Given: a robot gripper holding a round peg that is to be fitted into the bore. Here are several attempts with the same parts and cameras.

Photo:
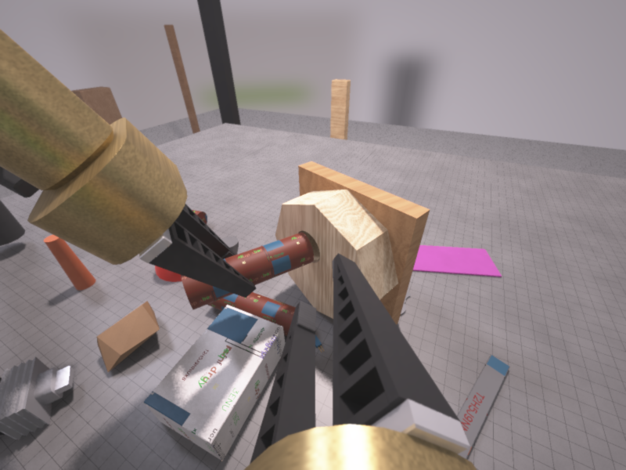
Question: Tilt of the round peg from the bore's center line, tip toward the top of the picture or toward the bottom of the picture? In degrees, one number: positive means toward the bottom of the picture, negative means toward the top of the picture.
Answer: 8

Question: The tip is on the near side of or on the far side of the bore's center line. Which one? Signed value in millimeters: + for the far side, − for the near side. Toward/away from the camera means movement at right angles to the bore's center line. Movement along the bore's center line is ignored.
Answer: -4.4

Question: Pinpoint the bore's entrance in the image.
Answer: (308, 247)

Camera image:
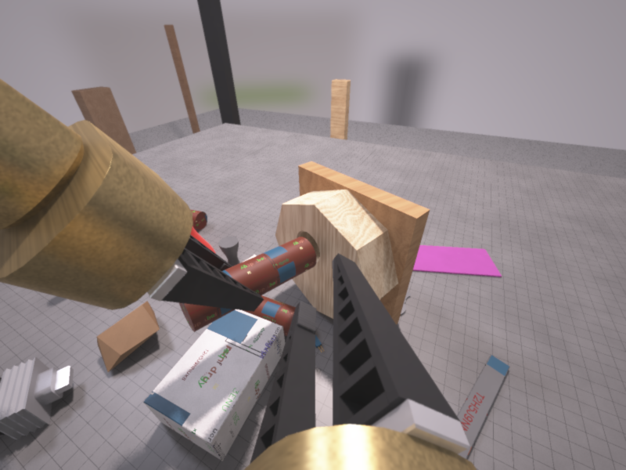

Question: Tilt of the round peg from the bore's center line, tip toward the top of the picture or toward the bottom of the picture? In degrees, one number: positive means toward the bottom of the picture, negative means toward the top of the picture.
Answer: 3

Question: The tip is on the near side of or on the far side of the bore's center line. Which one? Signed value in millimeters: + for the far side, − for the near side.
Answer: -12.7

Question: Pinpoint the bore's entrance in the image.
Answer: (308, 247)

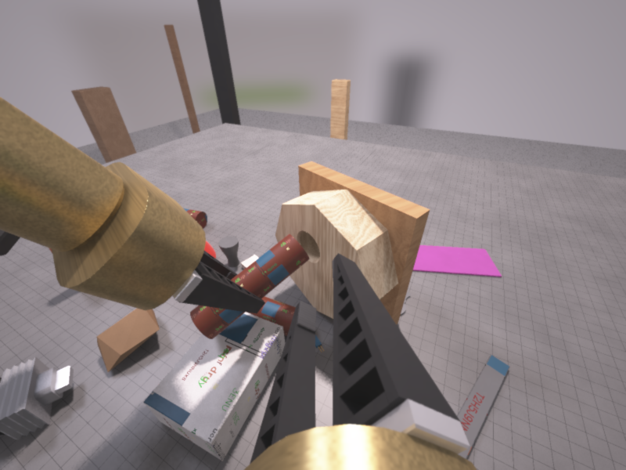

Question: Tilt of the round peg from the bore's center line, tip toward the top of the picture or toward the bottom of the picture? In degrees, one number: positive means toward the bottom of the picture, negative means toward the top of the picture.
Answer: -10

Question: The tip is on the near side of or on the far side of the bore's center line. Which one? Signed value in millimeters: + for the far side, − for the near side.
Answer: -5.4

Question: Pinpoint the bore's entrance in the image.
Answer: (308, 247)

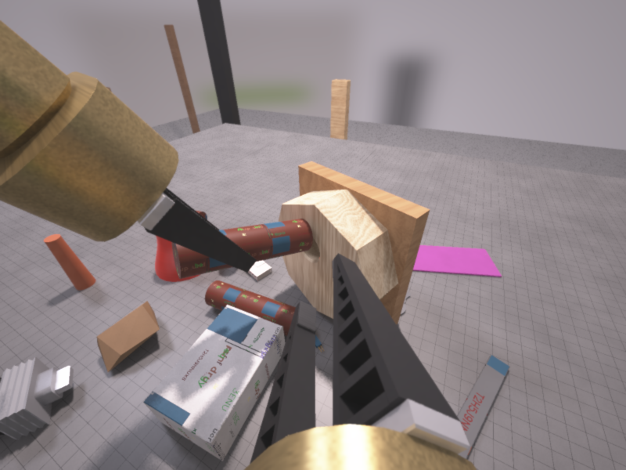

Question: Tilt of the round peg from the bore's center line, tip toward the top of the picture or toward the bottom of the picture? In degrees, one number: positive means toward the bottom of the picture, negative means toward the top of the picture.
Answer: 15

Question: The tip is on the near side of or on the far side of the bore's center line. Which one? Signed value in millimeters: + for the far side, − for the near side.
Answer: -11.7

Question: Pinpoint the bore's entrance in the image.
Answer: (308, 247)

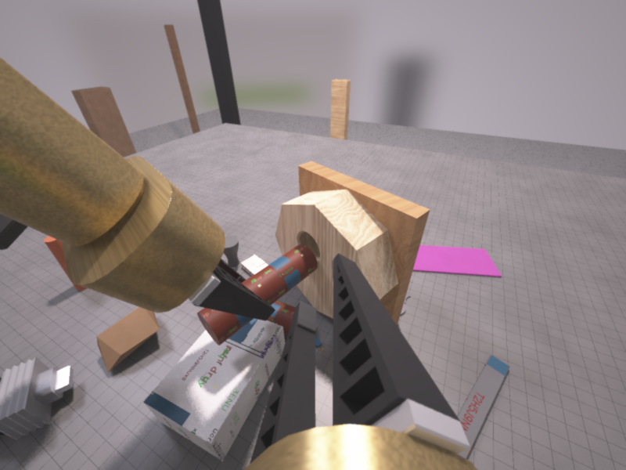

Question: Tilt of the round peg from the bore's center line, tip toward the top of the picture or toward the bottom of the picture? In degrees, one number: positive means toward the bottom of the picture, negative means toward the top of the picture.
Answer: -5

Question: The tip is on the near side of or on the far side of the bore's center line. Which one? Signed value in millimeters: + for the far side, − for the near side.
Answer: 8.7

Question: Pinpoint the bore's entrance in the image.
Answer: (308, 247)

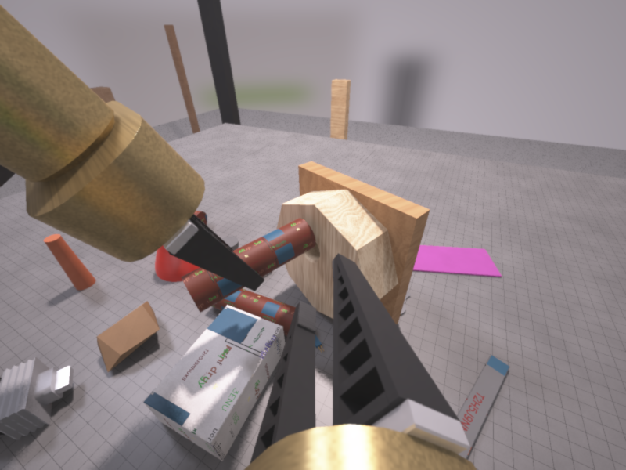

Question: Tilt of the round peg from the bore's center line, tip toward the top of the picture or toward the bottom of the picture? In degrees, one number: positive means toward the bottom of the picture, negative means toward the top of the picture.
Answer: 0

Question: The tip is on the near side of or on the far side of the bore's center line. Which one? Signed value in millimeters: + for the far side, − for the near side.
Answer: -14.3

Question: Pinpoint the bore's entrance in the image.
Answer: (308, 247)

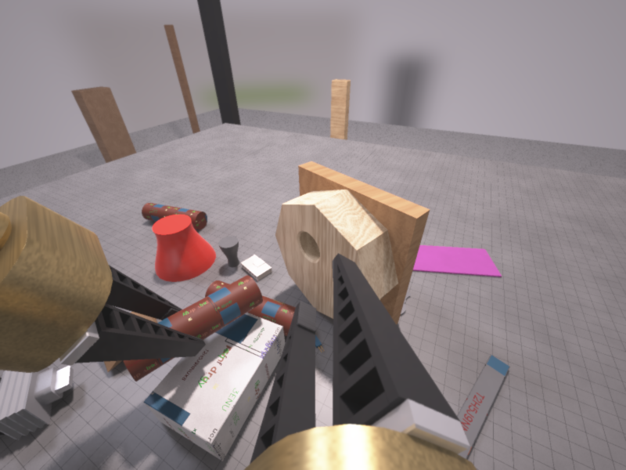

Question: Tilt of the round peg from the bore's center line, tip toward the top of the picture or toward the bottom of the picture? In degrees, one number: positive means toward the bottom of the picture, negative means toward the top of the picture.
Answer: 0

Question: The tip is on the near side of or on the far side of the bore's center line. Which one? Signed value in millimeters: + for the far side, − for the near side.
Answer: 31.5

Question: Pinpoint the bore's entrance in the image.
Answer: (308, 247)

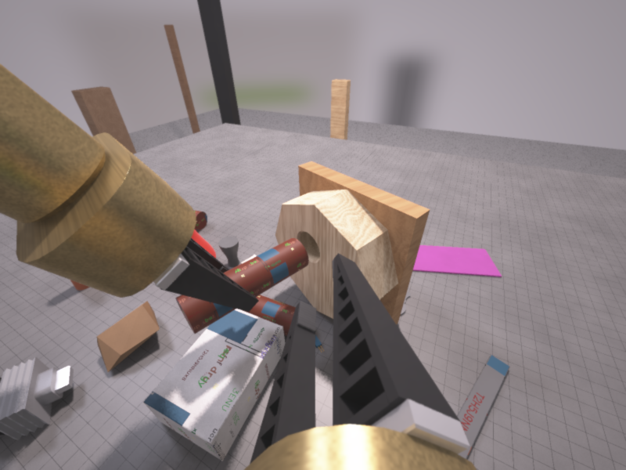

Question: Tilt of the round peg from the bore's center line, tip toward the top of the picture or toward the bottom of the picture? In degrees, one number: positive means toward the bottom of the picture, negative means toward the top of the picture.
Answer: 0

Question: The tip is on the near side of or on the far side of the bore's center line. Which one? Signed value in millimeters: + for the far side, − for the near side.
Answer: 0.0

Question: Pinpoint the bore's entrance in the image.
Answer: (308, 247)
